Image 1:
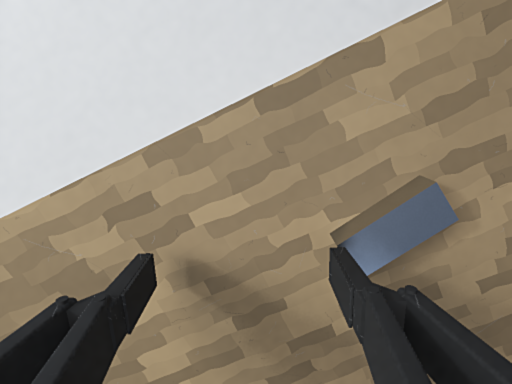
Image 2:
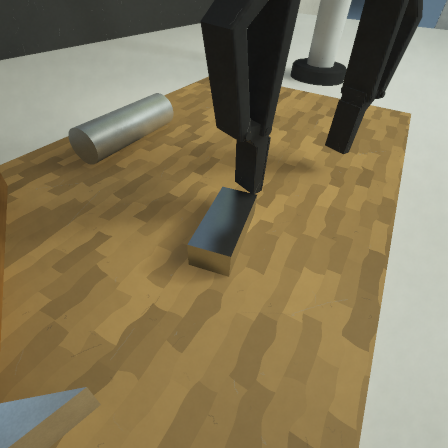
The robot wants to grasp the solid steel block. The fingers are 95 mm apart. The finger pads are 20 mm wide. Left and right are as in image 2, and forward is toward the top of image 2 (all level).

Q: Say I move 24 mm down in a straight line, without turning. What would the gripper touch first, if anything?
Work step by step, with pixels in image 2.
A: Path of the gripper's tip: [297, 165] to [290, 190]
Height above the table: 19 mm to -6 mm
After 3 mm, a finger hits the solid steel block at [256, 195].
Answer: The solid steel block
